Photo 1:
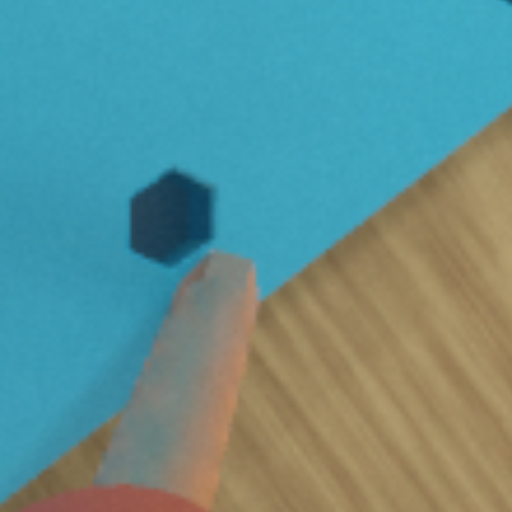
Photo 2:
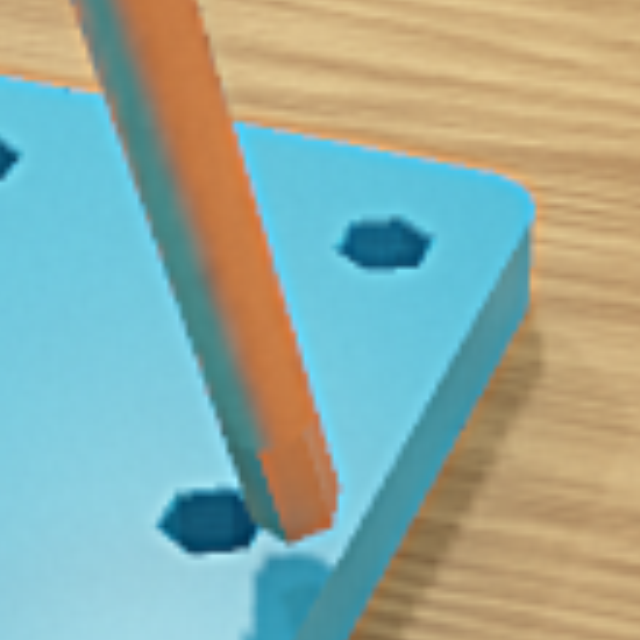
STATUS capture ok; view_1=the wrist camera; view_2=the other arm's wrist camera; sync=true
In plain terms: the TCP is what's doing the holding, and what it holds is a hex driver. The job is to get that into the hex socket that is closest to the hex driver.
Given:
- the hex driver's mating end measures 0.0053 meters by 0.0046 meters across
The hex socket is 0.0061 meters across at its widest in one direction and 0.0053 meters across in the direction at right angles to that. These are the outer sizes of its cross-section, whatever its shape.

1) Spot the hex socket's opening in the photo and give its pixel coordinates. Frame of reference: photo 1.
(172, 219)
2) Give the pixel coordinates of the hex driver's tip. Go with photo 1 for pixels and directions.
(220, 290)
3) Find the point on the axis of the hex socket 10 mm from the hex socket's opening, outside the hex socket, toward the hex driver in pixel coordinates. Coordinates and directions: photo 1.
(215, 216)
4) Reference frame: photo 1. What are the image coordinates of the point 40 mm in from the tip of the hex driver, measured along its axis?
(158, 475)
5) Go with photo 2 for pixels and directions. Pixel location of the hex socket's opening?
(212, 520)
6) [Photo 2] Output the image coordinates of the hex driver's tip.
(297, 508)
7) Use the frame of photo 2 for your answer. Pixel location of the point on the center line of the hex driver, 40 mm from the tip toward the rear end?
(143, 29)
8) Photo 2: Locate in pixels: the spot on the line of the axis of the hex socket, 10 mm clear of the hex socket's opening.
(208, 378)
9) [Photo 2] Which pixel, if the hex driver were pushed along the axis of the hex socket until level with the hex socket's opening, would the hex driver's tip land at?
(297, 542)
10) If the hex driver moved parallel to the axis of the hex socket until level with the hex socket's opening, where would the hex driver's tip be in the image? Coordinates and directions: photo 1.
(209, 289)
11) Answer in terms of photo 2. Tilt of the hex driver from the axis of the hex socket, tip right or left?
Right
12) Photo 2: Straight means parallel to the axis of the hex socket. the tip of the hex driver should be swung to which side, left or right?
left
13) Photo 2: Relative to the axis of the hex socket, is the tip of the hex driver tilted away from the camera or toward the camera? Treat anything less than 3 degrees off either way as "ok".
Away
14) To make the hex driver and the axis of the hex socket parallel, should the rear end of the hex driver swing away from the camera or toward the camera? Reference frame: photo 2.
Away
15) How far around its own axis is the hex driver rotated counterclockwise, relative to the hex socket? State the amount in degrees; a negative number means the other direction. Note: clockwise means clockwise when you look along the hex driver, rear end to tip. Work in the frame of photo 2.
10
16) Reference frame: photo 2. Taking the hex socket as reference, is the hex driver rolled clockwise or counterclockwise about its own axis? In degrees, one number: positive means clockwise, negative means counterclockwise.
-10
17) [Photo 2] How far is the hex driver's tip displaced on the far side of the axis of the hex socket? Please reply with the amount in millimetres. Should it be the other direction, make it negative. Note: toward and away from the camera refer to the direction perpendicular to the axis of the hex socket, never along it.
-2
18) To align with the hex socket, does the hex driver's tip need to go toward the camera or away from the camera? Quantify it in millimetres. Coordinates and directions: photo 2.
Away, 2 mm
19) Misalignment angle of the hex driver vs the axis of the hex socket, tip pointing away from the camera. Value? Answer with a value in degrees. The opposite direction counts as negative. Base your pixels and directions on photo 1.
18
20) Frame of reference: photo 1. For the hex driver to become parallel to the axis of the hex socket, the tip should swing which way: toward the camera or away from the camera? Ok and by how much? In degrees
Toward, 18 degrees
